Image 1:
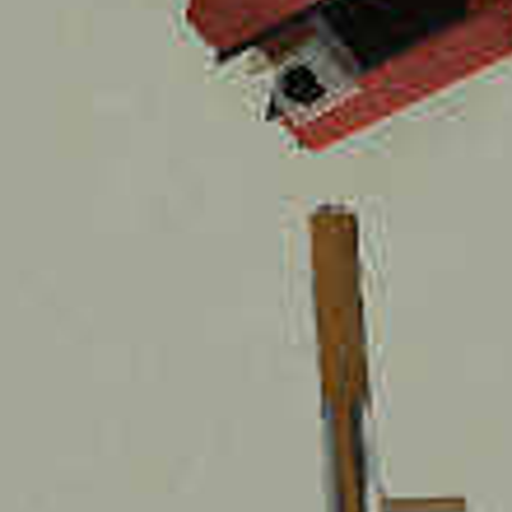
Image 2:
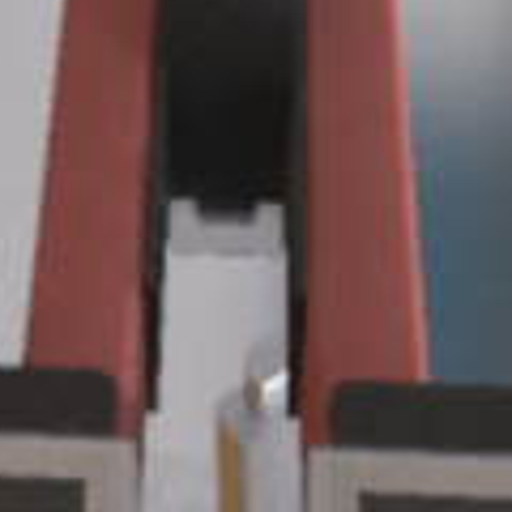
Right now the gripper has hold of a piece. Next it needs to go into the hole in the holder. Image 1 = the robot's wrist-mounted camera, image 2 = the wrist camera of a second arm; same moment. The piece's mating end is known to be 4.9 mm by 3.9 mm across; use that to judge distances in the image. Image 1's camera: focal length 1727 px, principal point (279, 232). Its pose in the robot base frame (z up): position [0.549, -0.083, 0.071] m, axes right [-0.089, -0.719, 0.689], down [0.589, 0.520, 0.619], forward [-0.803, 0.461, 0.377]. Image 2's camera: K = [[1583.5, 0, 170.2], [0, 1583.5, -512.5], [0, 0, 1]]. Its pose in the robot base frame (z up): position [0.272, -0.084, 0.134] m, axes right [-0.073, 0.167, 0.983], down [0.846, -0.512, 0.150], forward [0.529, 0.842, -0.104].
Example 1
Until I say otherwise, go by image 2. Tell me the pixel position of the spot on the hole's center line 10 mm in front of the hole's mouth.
(225, 281)

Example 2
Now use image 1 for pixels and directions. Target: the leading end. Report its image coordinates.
(331, 221)

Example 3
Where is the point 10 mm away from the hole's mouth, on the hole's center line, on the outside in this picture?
(302, 139)

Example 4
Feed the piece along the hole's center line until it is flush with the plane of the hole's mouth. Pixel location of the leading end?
(333, 106)

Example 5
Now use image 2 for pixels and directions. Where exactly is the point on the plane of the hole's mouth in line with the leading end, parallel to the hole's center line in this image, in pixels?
(279, 218)

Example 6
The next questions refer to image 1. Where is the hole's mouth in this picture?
(304, 84)

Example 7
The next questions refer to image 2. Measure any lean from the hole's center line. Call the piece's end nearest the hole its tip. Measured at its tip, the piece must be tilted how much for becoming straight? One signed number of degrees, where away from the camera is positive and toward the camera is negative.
-4°

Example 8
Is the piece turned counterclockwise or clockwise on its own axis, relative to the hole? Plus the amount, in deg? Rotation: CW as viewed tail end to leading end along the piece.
clockwise, 35 degrees

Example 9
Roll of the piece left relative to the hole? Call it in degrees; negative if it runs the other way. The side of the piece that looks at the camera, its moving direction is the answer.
-35

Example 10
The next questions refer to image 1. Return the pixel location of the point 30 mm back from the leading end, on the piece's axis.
(346, 429)

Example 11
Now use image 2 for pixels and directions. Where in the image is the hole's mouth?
(226, 207)

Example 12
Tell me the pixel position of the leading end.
(273, 362)

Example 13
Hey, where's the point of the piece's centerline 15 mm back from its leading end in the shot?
(270, 467)

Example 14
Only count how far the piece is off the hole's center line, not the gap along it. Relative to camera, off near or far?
Near

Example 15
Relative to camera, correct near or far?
Far

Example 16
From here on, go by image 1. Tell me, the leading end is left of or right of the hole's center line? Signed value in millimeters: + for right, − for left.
3.2
